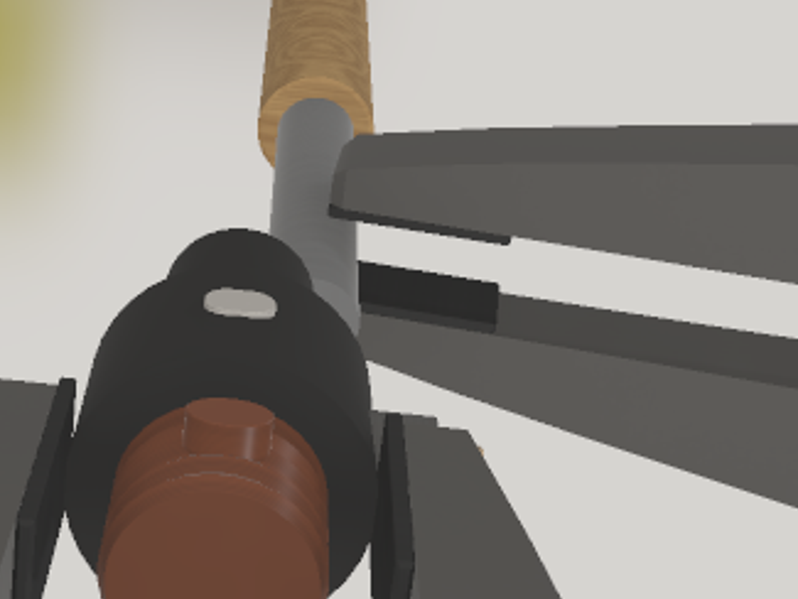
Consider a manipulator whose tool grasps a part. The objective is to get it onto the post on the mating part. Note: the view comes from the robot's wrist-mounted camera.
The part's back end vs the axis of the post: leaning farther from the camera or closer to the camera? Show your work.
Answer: If it were straight, the part would be seen about 27° from end-on
It's seen about 24° from end-on
Its back end leans 27 - 24 = 3° closer to the camera, so its leading end points farther from the camera
Final answer: closer

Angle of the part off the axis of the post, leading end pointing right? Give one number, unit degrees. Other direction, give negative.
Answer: -1

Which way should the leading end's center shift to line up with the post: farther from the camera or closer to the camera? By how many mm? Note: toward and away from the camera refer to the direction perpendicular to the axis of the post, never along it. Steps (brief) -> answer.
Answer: Leading end at (238,296), post at (310,322)
Gap along the axis ≈ 12.0 mm
Pushed straight on, it lands at (244,245)
Its miss has a component of 71.9 px closer to the camera
Scale that way ≈ 8.23 px/mm
Offset = 71.9 / 8.23 = 8.7 mm
Final answer: 8.7 mm farther

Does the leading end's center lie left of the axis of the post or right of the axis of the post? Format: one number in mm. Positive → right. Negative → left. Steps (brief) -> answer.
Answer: Leading end at (238,296), post at (310,322)
Gap along the axis ≈ 12.0 mm
Pushed straight on, it lands at (244,245)
Its miss has a component of 71.0 px left
Scale that way ≈ 9.2 px/mm
Offset = 71.0 / 9.2 = 7.7 mm
Final answer: -7.7
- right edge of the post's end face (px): (359,325)
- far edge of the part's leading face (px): (235,364)
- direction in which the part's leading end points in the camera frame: [0.04, -0.33, 0.94]
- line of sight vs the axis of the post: 28°
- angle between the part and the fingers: 1°
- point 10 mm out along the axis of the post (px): (309,367)
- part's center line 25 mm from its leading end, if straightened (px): (224,426)
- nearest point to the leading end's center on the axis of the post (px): (309,377)
